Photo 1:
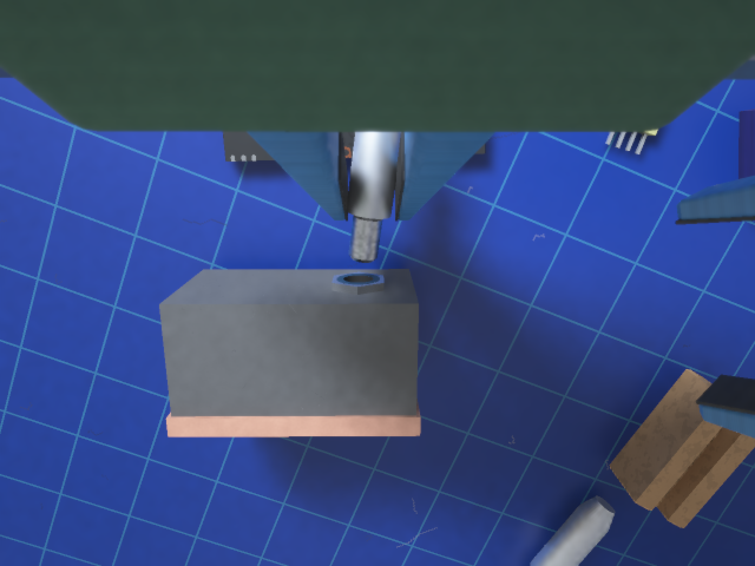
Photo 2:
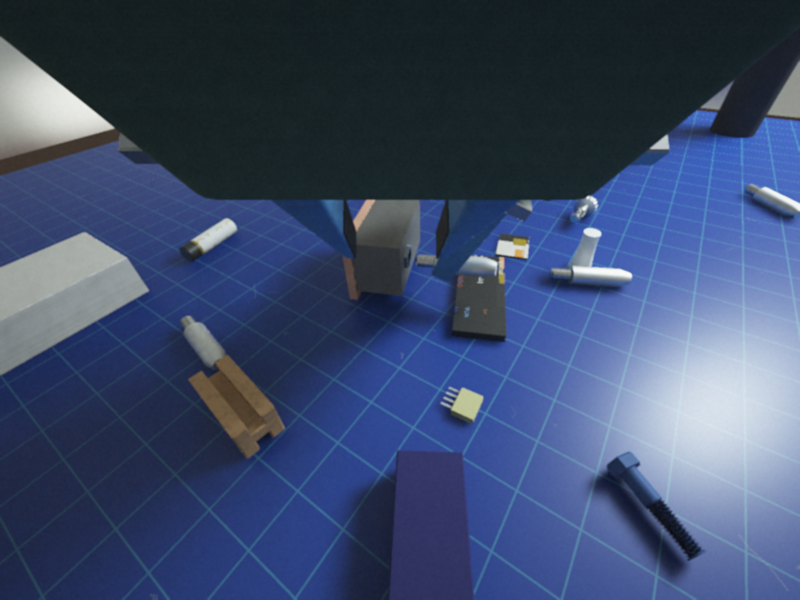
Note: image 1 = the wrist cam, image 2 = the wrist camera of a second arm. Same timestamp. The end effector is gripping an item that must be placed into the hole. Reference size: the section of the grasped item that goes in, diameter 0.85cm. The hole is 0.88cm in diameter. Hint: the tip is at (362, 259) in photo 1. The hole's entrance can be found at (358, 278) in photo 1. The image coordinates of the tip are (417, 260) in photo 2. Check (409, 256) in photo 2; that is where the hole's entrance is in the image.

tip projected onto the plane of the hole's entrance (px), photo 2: (409, 259)
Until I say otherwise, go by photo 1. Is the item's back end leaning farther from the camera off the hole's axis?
no
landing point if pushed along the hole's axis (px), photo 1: (362, 277)
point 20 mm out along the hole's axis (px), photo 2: (438, 259)
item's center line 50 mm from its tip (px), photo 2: (492, 268)
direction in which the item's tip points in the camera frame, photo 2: [-0.93, -0.14, 0.34]
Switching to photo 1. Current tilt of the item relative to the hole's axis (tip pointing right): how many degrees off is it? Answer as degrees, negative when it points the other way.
-8
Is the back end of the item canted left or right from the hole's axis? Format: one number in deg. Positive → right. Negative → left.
+8
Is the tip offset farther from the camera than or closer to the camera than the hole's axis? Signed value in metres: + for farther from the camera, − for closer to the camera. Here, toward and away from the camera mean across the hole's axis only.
+0.002
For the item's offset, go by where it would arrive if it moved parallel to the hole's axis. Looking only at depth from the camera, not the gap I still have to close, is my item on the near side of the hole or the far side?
It's on the far side.
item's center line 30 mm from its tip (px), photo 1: (376, 156)
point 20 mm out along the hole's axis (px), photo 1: (357, 210)
